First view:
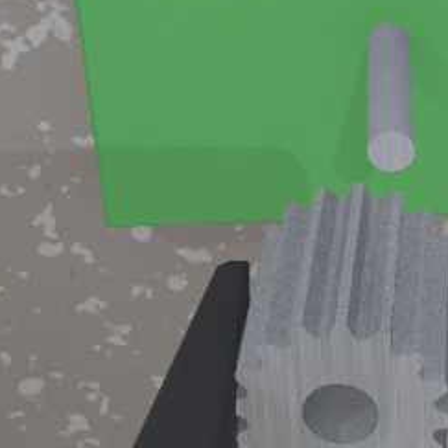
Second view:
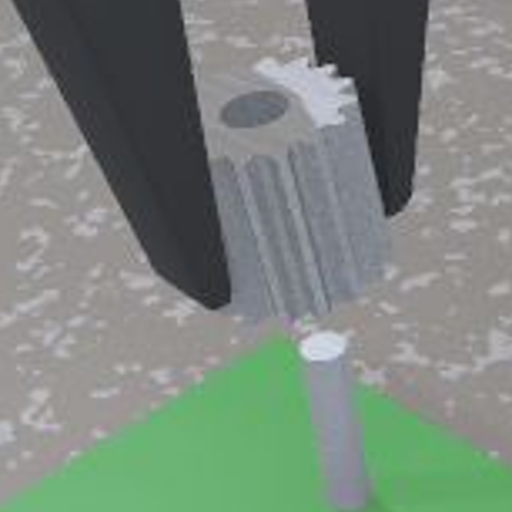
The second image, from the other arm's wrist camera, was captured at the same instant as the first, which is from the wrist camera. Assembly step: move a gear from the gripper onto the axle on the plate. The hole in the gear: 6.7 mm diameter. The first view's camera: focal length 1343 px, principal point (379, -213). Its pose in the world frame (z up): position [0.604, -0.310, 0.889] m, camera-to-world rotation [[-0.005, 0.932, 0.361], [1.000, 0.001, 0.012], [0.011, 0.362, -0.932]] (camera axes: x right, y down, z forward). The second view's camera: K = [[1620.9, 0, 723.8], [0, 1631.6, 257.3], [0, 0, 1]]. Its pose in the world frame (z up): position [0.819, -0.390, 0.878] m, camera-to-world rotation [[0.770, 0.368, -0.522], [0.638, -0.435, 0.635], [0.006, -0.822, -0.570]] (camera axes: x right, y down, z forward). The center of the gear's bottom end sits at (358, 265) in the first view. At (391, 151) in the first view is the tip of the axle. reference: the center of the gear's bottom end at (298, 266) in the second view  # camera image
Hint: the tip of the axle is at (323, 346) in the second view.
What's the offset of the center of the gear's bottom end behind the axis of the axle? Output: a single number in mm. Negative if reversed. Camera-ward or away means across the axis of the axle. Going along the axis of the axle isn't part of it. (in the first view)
3

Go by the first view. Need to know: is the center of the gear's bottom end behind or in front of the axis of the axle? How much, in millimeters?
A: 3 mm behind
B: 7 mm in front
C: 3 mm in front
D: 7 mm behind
A

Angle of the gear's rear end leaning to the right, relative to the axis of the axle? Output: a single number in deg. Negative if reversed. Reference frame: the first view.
-5

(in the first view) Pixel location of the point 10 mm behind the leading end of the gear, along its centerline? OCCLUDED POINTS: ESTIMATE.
(349, 337)

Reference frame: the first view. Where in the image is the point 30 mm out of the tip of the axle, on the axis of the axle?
(397, 359)

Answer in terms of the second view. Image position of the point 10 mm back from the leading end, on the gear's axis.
(276, 187)

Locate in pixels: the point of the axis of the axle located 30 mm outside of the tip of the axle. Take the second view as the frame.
(283, 110)

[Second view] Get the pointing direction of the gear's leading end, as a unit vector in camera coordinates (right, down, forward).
[0.06, 0.79, 0.61]

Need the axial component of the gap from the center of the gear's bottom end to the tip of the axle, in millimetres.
14 mm

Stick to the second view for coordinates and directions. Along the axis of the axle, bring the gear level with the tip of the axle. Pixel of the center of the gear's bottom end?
(316, 373)

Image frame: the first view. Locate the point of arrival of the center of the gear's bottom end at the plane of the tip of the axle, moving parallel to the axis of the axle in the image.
(359, 176)

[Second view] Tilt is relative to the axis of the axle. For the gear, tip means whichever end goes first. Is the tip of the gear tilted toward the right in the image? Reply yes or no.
yes

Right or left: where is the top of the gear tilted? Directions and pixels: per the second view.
left
